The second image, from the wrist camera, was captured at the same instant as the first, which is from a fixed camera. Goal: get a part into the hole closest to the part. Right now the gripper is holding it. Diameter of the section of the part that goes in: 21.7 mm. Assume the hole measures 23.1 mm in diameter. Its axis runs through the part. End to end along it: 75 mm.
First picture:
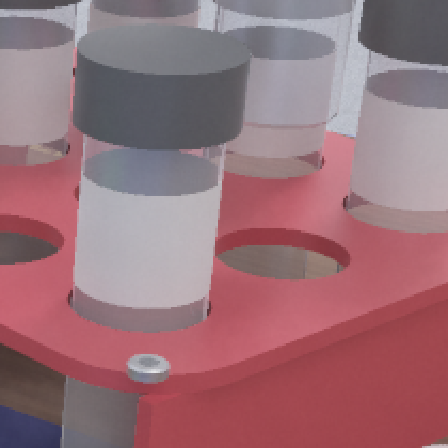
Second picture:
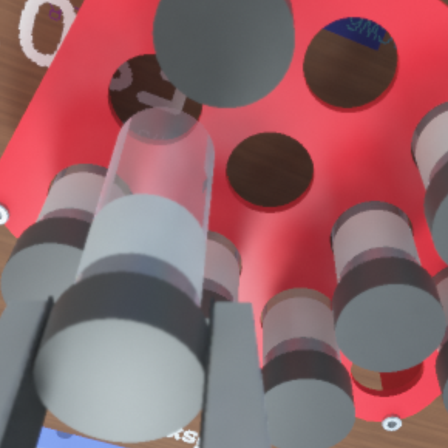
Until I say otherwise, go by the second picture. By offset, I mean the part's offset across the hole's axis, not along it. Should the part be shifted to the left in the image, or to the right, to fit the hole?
It should be shifted to the left.

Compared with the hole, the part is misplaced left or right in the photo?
Right

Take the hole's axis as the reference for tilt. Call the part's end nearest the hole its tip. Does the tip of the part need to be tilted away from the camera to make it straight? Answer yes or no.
yes
